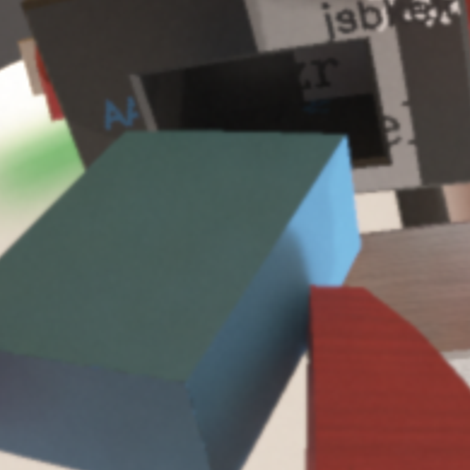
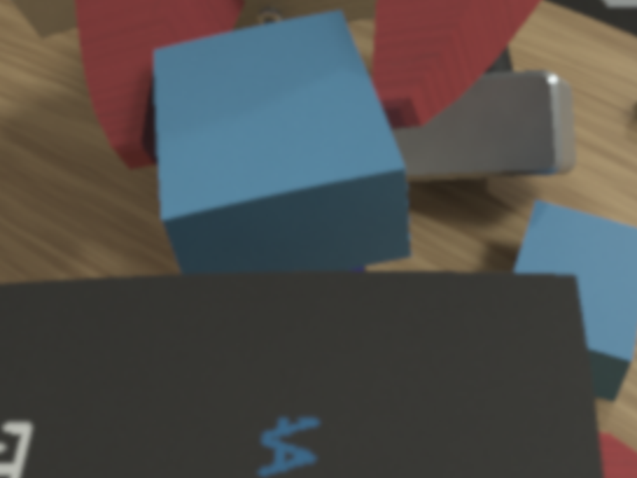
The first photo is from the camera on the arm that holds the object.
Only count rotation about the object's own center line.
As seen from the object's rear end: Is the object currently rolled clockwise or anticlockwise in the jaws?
Anticlockwise

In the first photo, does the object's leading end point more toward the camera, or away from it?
Away
